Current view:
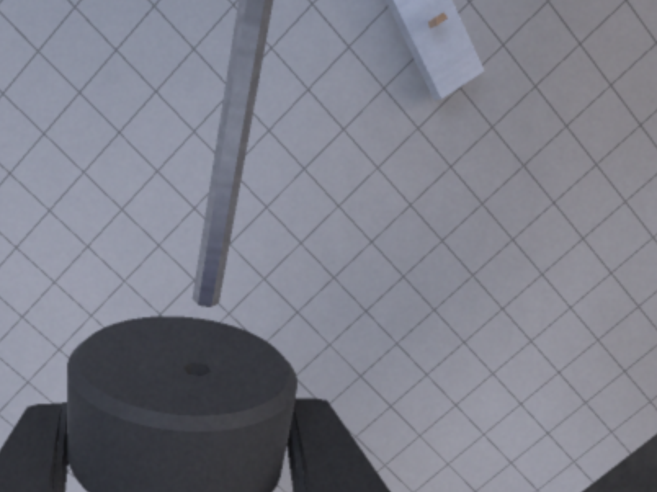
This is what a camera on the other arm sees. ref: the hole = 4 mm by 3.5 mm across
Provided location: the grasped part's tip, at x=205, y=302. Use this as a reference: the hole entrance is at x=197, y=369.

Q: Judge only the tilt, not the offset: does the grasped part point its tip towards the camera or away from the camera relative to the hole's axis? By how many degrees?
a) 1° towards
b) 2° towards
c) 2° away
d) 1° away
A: c
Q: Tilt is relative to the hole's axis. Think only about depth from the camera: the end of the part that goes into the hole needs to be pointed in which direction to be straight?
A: Toward the camera
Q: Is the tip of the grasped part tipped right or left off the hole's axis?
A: left
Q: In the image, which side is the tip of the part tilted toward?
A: Left
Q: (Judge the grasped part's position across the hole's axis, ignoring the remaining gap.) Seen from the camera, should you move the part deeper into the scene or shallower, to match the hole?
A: Shallower
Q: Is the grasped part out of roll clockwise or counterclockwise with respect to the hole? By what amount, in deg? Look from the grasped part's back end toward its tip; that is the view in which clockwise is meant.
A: Hard to tell from this view: somewhere between 17° clockwise and 12° counterclockwise. I'd look again from closer, or from another side.
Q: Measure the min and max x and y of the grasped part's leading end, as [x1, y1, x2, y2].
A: [192, 296, 218, 308]
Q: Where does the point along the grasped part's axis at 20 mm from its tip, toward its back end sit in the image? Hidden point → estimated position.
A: x=230, y=152
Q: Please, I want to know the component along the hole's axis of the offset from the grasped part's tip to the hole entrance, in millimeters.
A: 8.7
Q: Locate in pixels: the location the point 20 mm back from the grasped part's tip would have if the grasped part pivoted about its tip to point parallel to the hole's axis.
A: x=220, y=150
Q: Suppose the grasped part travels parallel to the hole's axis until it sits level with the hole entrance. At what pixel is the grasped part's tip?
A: x=199, y=359
